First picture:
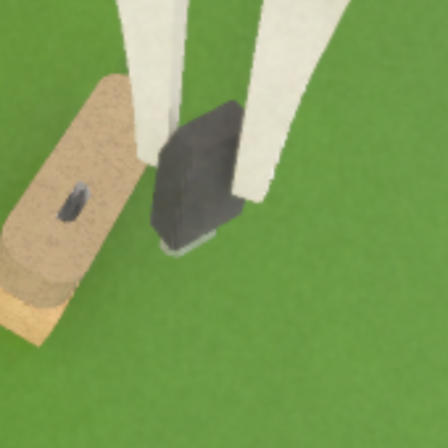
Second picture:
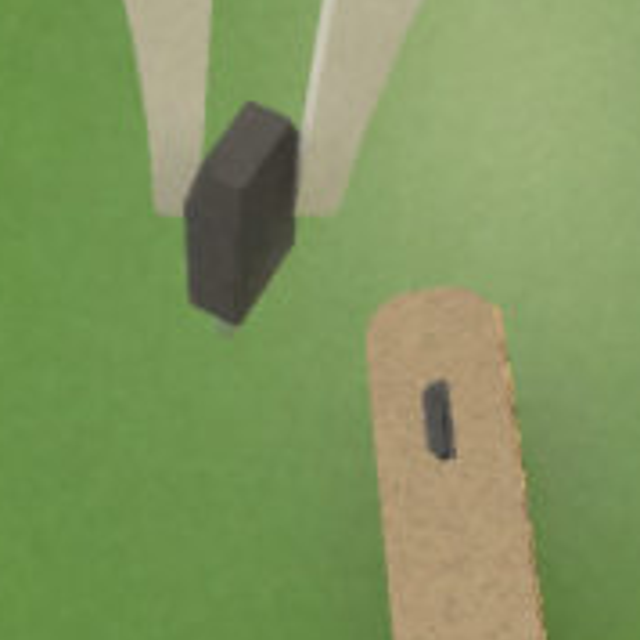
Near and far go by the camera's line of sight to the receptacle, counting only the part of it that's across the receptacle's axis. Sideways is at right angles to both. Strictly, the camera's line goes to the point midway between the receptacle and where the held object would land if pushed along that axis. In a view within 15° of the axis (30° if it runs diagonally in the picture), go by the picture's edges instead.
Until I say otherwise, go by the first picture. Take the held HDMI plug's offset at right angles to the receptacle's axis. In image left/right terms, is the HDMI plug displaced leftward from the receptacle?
No
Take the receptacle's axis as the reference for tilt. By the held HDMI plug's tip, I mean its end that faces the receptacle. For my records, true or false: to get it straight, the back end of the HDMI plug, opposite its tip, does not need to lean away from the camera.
False
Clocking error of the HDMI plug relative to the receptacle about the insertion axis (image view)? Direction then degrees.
CW 32 deg
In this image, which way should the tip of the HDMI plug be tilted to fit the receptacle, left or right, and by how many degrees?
Left, 15 degrees
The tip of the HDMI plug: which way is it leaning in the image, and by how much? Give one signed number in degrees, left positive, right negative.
-15°
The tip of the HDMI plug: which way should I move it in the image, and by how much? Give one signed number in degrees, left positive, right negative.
15°
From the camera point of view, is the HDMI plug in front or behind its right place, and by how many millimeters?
In front, 13 mm
